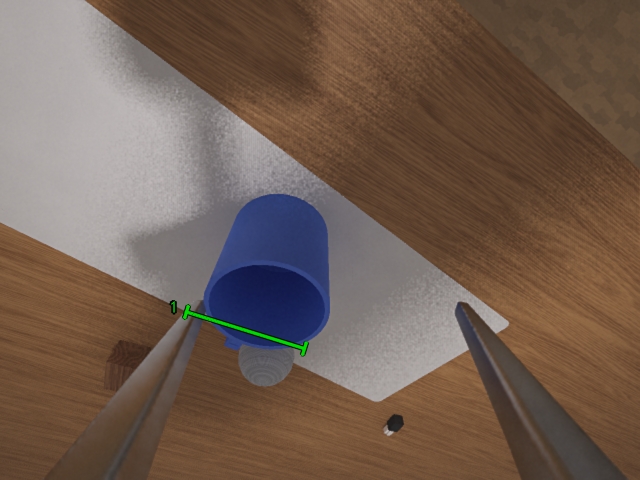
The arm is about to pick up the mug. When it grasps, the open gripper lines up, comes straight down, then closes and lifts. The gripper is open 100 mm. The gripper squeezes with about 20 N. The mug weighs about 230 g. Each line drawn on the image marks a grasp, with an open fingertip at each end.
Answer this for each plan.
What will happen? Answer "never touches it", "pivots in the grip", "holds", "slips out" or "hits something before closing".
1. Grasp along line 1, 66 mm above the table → holds
